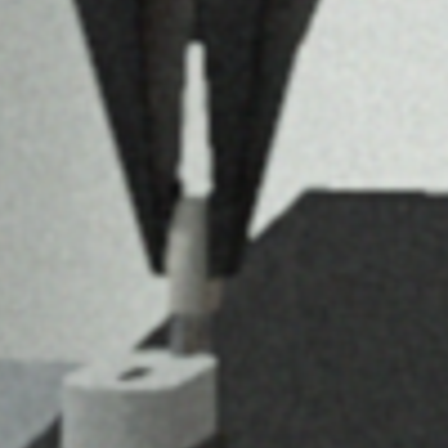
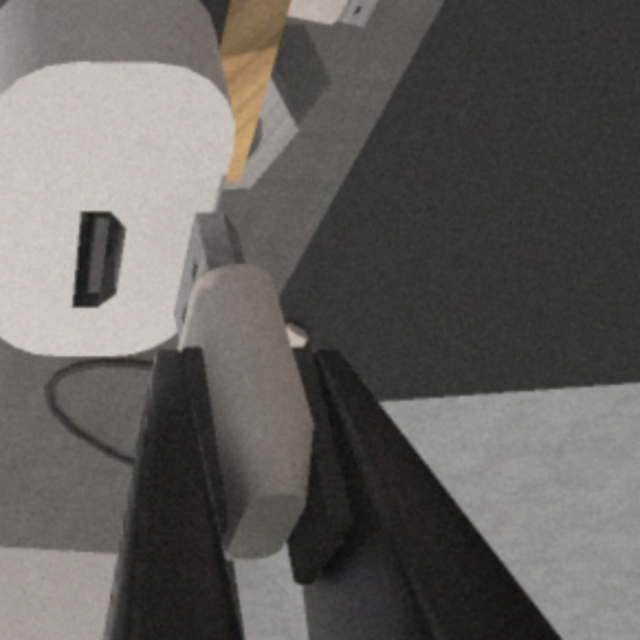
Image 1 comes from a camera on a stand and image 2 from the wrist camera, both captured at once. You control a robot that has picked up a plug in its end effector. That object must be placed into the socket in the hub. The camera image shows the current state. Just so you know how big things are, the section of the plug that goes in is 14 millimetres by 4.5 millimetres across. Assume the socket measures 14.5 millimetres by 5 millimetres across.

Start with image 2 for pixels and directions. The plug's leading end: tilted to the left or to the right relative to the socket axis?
left
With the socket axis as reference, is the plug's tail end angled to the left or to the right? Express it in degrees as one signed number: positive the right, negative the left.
2
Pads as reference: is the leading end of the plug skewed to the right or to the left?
left
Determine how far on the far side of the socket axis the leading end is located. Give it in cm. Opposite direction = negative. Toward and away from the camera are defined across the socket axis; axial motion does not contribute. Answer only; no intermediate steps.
-0.15
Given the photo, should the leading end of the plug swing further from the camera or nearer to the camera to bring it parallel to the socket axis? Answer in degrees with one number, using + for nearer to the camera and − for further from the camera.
1
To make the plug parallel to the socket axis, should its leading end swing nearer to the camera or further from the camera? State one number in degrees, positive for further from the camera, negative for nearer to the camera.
-1
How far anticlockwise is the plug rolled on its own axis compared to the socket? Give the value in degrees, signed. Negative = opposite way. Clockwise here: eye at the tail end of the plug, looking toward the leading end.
1
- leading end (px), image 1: [191, 353]
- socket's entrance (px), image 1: [136, 373]
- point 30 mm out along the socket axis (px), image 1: [135, 227]
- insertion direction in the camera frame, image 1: [0.00, 0.99, 0.14]
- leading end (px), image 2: [204, 263]
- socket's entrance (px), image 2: [98, 262]
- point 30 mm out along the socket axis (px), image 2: [115, 494]
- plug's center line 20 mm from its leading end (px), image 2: [239, 415]
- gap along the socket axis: 0.41 cm
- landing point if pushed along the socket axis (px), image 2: [200, 236]
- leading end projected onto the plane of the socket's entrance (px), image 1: [191, 373]
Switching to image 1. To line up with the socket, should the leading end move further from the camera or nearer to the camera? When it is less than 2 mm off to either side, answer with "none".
none
